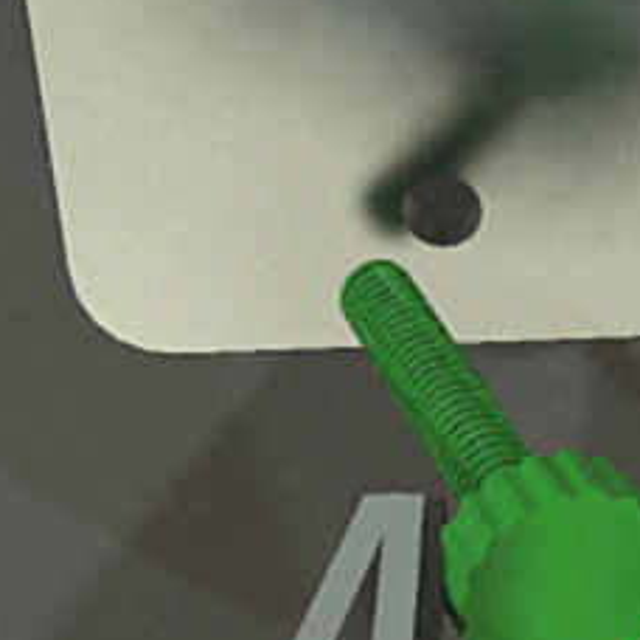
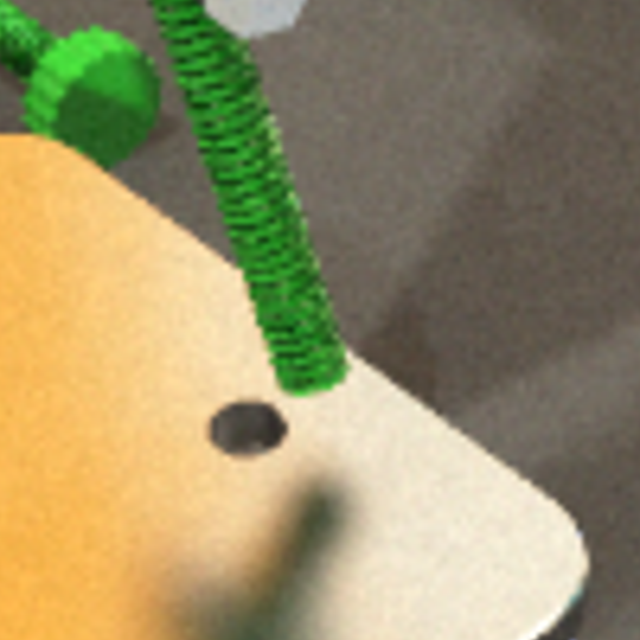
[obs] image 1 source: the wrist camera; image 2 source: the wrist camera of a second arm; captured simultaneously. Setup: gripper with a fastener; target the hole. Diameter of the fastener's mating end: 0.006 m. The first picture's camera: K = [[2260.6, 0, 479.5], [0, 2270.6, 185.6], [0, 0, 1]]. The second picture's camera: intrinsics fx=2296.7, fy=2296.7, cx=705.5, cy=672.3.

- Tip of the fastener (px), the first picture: (374,292)
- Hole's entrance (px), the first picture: (442,211)
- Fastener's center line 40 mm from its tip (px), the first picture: (563,583)
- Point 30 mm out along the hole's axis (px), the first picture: (418,407)
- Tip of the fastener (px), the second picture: (315,378)
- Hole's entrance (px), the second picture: (247,428)
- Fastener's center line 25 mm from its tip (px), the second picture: (217,75)
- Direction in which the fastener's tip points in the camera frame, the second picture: [0.18, 0.78, 0.59]
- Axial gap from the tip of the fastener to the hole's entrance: 7 mm
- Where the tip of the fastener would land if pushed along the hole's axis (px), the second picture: (319,441)
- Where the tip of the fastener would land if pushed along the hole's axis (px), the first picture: (381,249)
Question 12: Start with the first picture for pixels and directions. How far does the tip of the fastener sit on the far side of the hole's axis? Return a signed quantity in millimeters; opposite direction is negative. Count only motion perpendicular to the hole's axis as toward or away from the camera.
4
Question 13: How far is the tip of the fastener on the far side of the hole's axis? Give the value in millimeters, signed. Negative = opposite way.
4
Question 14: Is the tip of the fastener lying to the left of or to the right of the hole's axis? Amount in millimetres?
Left, 4 mm
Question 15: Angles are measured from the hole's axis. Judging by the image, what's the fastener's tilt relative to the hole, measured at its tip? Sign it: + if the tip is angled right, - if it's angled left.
-21.3°
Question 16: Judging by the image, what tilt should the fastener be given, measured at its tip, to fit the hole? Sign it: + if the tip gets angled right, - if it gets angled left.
21.3°
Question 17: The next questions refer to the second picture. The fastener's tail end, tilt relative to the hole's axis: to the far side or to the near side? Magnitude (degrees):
Far side, 18.1°
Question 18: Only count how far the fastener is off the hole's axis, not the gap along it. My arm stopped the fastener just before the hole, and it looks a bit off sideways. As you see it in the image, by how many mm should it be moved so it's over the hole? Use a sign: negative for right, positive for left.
+6 mm
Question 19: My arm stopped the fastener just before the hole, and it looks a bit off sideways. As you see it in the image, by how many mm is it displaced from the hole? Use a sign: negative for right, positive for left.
-6 mm
